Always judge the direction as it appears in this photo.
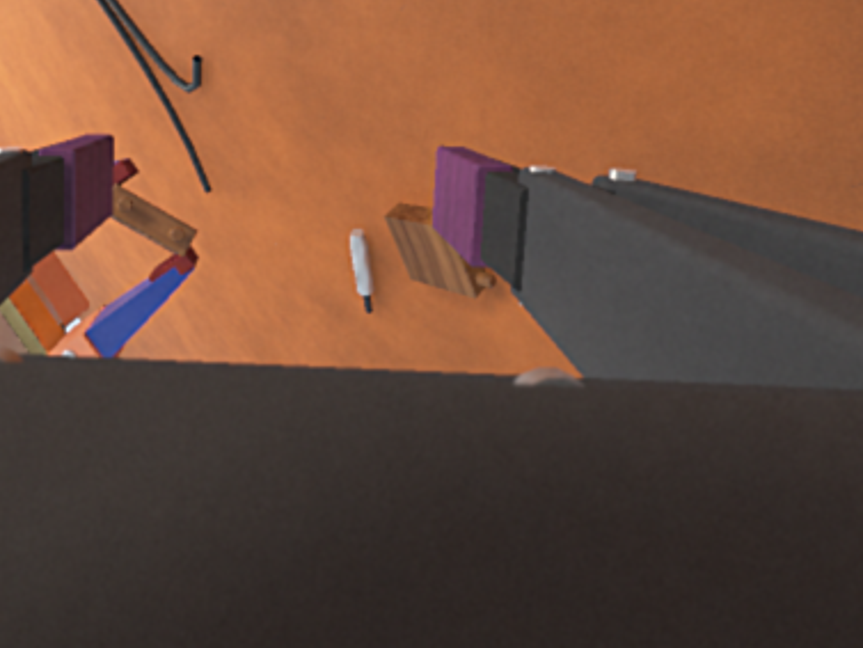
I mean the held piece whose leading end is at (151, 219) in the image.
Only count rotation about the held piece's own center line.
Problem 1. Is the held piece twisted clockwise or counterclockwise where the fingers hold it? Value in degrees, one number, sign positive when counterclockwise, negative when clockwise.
25

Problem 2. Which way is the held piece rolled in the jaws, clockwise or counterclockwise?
counterclockwise
